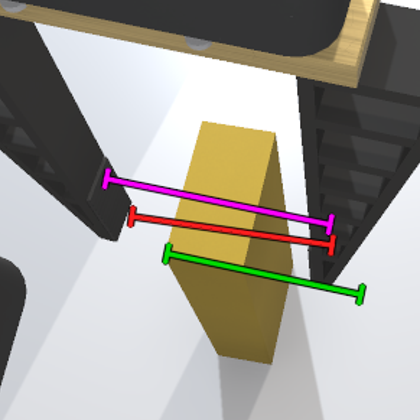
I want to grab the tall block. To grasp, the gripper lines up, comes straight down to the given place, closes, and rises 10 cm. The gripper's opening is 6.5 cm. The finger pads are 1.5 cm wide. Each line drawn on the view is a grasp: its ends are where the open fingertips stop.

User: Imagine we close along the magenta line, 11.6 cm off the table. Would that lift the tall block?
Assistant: No.
